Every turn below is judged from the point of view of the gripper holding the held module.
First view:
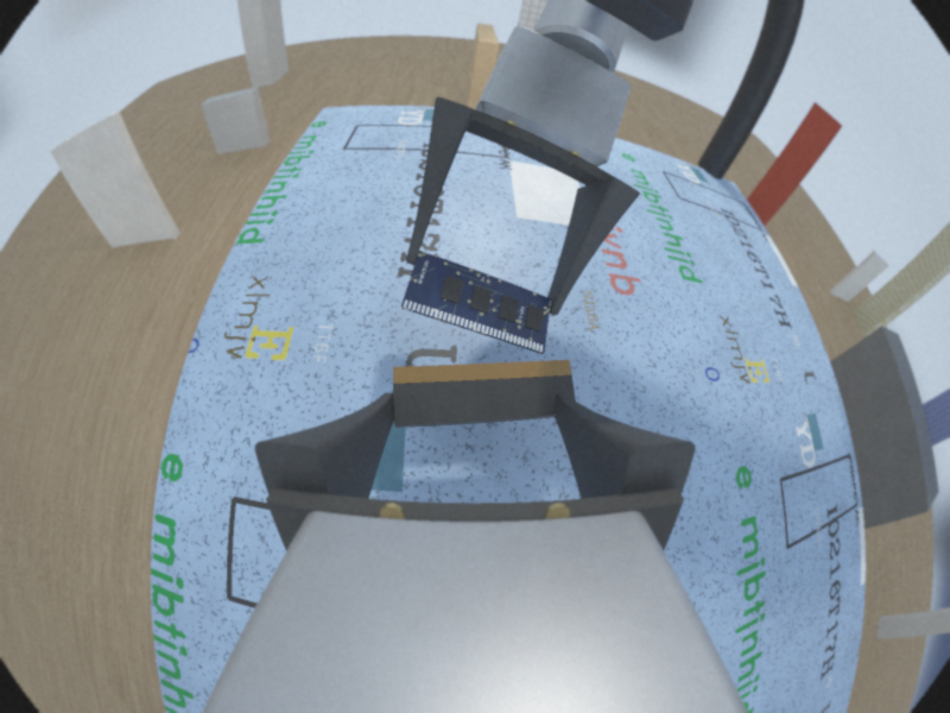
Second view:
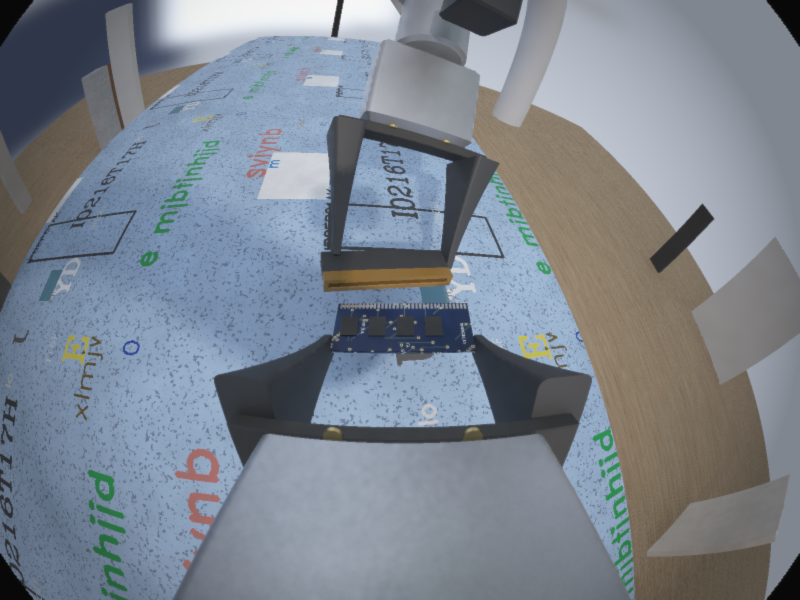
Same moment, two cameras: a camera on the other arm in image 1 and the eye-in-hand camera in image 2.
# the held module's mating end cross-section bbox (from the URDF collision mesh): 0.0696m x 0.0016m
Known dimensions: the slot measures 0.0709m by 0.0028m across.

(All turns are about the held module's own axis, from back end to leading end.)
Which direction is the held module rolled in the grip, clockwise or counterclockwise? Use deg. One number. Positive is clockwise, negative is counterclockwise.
0
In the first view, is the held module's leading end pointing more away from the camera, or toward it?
toward
